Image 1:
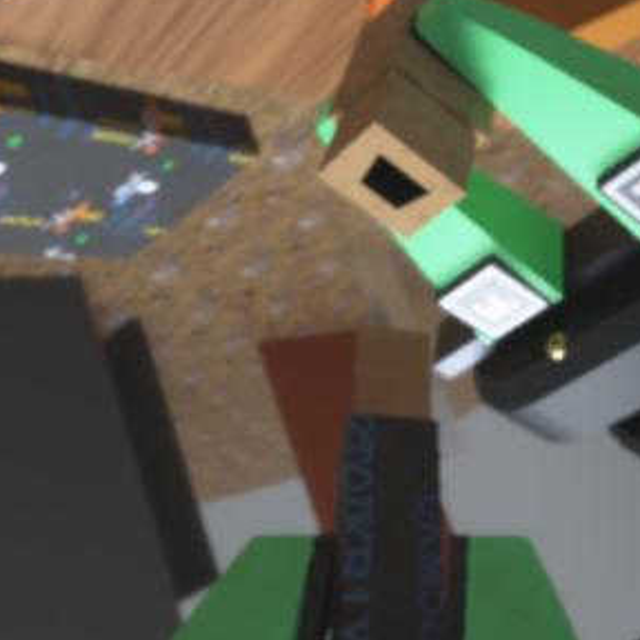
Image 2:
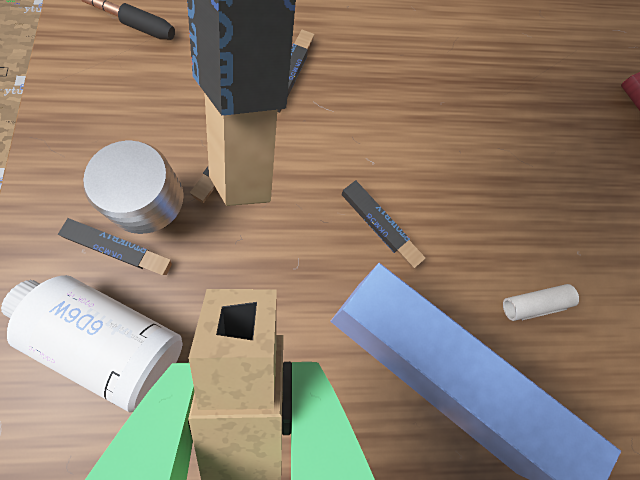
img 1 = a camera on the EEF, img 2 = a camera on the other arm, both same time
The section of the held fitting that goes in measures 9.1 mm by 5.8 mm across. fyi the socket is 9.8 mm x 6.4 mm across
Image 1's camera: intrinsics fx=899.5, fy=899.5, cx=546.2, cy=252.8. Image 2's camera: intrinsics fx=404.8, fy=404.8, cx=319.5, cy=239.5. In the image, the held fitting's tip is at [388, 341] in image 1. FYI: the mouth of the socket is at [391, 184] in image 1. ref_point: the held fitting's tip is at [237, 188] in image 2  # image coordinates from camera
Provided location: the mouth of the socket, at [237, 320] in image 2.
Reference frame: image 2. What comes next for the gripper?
Swing the held fitting's tail end 3° left and 10° away from the camera, pivoting on its tip. Roll it 27° clockwise, as seen from its tail end. Move the held fitting 0.2 cm left and 0.5 cm away from the camera. Then slide it straight in.
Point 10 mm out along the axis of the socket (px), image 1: [379, 228]
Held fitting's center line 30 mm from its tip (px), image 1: [387, 567]
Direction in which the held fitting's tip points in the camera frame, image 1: [-0.11, -0.72, 0.68]
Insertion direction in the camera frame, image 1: [0.05, -0.68, 0.73]
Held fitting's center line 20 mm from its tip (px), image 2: [238, 33]
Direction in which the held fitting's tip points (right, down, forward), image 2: [-0.14, 0.73, 0.67]
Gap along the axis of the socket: 3.0 cm
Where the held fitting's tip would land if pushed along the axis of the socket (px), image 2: [246, 338]
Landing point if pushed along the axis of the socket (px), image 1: [424, 194]
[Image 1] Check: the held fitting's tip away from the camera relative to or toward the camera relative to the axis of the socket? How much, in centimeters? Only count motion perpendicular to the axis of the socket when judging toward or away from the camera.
0.0 cm
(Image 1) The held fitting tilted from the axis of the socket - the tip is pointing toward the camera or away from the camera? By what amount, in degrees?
Toward, 1°
